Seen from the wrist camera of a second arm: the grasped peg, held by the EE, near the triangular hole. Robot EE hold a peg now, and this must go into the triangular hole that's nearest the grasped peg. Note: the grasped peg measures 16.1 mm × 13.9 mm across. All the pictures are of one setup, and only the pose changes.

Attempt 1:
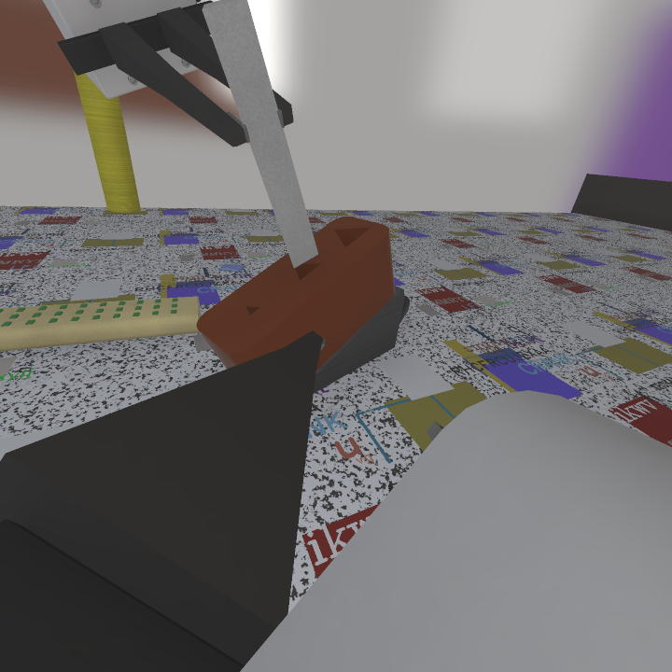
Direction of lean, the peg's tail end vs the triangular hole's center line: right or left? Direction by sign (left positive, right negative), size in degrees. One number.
0
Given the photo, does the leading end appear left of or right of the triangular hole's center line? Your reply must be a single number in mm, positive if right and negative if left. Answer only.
0
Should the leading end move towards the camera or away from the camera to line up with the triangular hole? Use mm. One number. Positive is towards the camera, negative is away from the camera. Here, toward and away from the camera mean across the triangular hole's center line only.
0
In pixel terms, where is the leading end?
(302, 259)
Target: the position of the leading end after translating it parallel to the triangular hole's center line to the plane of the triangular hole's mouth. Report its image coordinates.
(305, 269)
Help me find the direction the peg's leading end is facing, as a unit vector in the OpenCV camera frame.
[0.20, 0.67, 0.71]

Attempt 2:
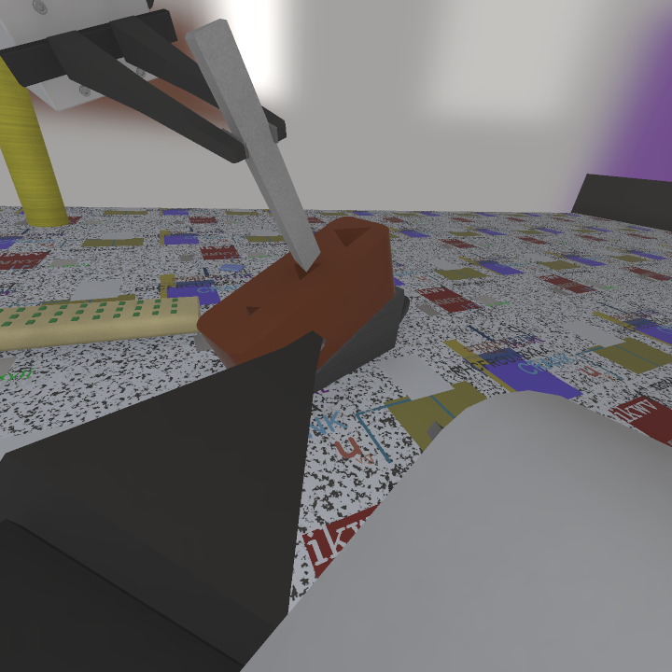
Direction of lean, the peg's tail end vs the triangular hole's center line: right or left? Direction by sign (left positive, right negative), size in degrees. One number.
6
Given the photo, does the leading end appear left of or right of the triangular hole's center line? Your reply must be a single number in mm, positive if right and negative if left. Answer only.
2
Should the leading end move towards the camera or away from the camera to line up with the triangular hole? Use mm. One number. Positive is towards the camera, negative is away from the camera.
2
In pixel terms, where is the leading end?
(307, 262)
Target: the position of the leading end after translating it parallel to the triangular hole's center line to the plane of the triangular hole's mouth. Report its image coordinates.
(308, 266)
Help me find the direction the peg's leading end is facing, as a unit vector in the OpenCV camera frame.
[0.28, 0.59, 0.76]
